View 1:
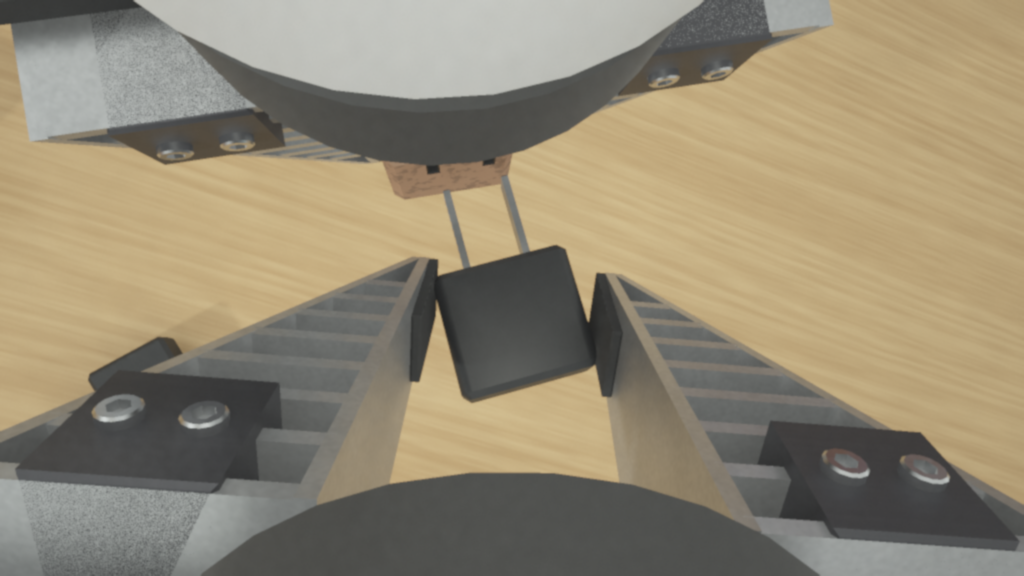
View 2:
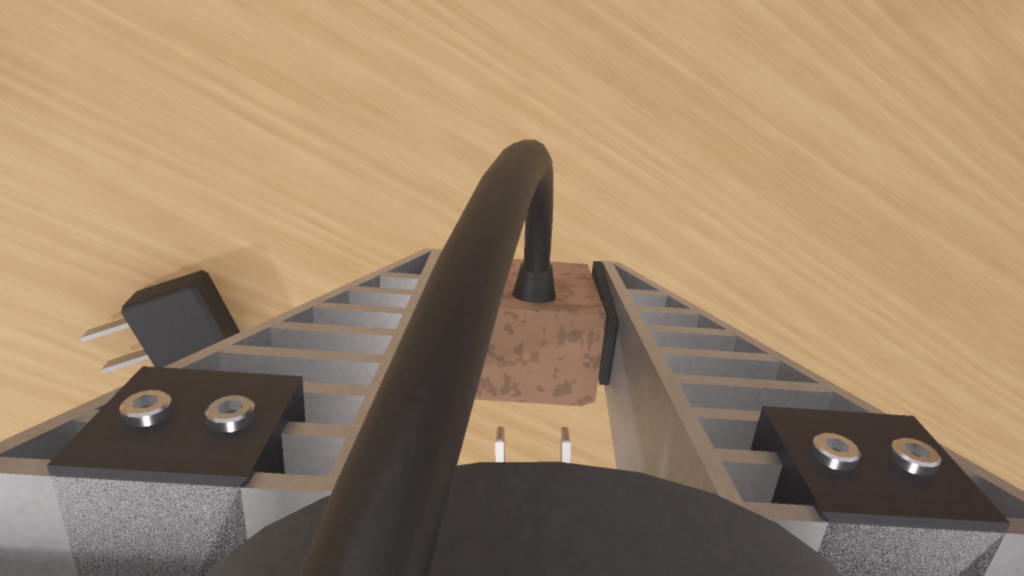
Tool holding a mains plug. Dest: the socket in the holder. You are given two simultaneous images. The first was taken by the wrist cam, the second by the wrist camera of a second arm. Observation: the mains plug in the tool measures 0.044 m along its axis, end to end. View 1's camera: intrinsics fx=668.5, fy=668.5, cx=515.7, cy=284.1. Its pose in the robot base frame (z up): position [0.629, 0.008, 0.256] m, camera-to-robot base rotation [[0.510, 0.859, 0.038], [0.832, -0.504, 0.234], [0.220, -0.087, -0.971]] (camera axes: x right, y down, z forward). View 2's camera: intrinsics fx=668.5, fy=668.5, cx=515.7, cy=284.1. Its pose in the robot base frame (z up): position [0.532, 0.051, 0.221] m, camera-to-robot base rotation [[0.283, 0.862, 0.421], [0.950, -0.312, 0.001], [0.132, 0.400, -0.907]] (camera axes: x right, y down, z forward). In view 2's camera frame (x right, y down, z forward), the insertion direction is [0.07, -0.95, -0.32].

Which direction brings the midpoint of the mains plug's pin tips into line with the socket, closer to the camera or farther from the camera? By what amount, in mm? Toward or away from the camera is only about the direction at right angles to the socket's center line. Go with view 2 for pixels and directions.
4.2 mm farther
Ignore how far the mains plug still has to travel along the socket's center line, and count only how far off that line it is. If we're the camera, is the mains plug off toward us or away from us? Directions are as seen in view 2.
toward us
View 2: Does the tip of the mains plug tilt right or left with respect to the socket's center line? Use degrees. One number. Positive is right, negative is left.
-4.8
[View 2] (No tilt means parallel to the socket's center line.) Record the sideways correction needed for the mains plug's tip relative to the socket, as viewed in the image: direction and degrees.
Right, 4.8°
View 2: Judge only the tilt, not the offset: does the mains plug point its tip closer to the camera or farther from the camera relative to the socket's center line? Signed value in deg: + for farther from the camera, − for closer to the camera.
4.7
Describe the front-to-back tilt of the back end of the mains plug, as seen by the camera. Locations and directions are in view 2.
Leaning toward the camera
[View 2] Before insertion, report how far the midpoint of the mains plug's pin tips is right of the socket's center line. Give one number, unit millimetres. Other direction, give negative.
2.2
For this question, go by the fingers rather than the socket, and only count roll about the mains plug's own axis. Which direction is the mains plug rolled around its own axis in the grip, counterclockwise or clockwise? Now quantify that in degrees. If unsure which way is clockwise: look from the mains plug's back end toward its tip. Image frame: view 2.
1.1° counterclockwise
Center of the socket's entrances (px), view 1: (461, 164)
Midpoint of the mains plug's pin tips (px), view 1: (475, 187)
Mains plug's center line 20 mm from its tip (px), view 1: (499, 273)
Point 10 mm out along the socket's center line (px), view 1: (469, 206)
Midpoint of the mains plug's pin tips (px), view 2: (532, 433)
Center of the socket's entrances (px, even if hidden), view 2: (525, 389)
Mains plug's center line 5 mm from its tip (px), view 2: (532, 456)
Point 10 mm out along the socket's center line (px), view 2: (521, 433)
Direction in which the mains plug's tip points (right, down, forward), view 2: [0.00, -0.97, -0.24]
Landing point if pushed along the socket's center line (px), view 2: (535, 400)
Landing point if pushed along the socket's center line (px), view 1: (469, 156)
